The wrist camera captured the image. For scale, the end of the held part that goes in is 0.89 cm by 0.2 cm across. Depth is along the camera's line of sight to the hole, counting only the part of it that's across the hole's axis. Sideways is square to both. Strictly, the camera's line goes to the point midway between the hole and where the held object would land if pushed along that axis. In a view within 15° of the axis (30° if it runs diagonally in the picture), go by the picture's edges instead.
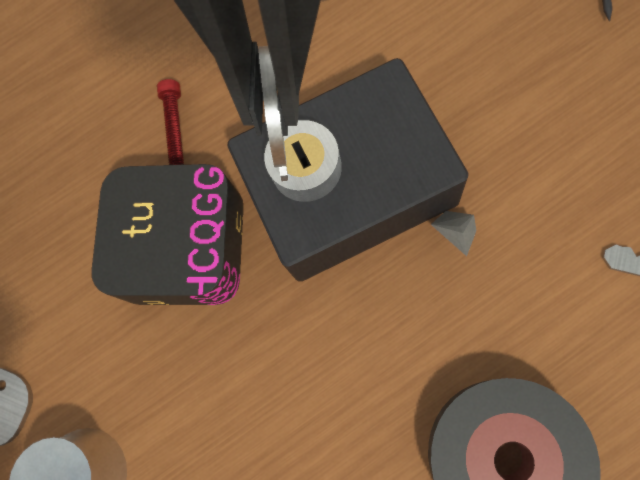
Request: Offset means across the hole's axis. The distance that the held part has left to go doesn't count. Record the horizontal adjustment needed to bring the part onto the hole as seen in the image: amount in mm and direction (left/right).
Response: 7 mm right
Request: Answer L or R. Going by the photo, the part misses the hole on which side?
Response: L
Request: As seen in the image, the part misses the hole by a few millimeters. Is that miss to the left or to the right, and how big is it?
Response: To the left, 7 mm
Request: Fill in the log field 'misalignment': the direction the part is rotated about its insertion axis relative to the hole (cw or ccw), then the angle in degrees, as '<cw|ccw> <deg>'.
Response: cw 18
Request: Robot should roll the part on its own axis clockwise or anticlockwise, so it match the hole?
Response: anticlockwise
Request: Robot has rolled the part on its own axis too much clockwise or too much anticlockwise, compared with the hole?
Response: clockwise
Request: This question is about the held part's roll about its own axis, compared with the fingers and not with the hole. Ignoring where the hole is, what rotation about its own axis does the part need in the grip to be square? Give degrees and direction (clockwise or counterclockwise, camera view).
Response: 8° clockwise
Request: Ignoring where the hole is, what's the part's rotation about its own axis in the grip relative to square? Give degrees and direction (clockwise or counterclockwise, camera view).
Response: 8° counterclockwise
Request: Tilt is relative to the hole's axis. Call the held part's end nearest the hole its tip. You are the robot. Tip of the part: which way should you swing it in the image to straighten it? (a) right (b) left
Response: a
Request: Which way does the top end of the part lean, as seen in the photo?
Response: Right
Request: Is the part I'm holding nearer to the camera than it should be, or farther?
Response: It's nearer than it should be.
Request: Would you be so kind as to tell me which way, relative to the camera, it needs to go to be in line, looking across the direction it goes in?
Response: Away from the camera
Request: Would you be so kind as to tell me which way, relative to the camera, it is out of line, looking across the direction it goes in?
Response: Toward the camera
